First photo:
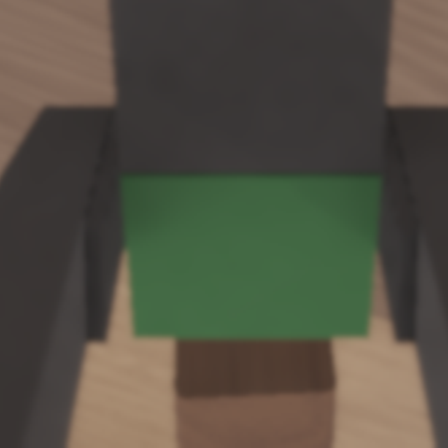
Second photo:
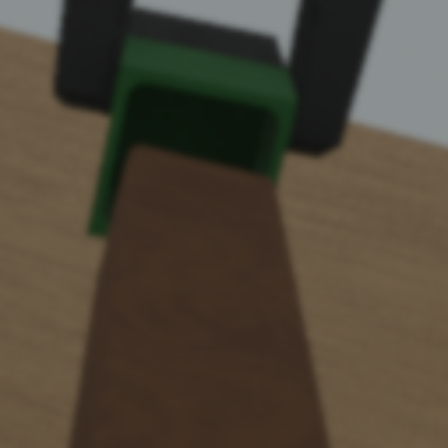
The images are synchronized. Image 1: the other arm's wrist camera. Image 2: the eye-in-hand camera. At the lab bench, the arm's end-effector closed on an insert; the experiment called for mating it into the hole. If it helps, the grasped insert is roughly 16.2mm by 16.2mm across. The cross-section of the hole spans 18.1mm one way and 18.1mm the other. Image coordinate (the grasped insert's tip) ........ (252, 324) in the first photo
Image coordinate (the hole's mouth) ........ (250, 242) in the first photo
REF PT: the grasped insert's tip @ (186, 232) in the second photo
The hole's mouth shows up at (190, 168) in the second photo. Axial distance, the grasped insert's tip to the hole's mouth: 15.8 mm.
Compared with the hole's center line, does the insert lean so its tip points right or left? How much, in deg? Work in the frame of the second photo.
0°
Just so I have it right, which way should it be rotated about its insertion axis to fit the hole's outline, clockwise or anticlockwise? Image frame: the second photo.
Anticlockwise
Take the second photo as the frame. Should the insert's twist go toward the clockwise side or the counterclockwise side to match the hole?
counterclockwise
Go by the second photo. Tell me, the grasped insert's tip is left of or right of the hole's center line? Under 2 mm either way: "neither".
neither
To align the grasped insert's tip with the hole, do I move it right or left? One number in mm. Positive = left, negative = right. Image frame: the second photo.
-0.5
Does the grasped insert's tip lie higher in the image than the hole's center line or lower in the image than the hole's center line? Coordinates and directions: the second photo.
lower
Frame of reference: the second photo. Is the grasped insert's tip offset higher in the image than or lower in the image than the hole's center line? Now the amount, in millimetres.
lower, 3.0 mm
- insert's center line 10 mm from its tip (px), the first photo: (252, 385)
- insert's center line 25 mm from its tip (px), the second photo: (186, 311)
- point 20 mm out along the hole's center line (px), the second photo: (191, 216)
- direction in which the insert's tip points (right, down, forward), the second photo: [-0.04, -0.20, 0.98]
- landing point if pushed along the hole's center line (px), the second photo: (186, 193)
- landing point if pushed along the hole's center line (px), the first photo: (252, 217)
